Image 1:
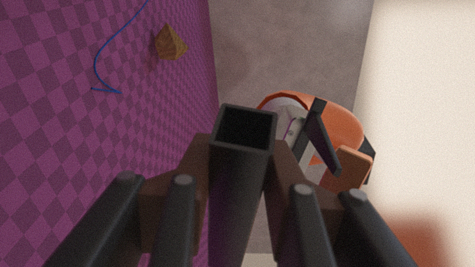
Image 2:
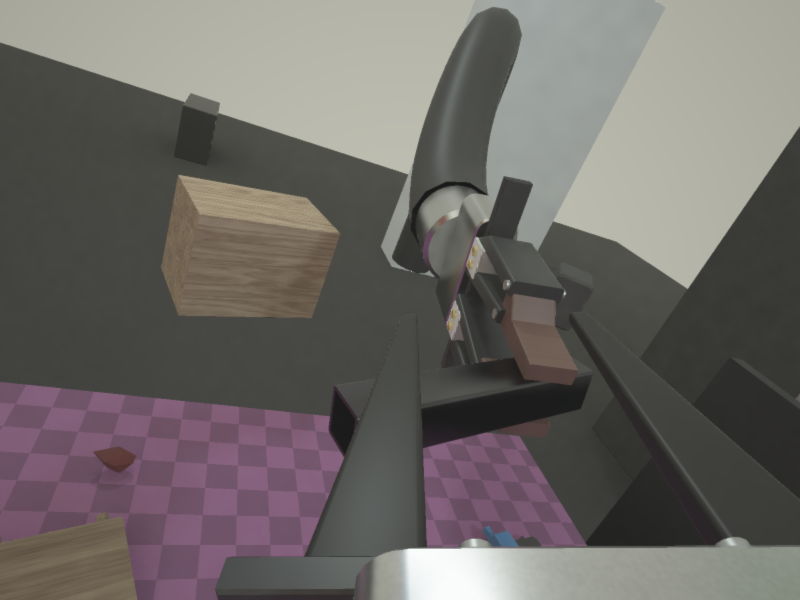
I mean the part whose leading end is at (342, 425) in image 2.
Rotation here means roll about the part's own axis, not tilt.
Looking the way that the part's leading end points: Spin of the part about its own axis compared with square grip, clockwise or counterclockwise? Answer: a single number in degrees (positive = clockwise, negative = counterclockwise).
8
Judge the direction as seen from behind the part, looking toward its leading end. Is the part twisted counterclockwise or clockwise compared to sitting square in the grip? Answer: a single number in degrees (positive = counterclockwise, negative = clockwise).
-8
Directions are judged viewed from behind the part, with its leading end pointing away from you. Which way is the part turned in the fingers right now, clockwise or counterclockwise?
Clockwise
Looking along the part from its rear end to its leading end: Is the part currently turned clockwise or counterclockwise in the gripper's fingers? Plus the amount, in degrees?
Clockwise, 8 deg
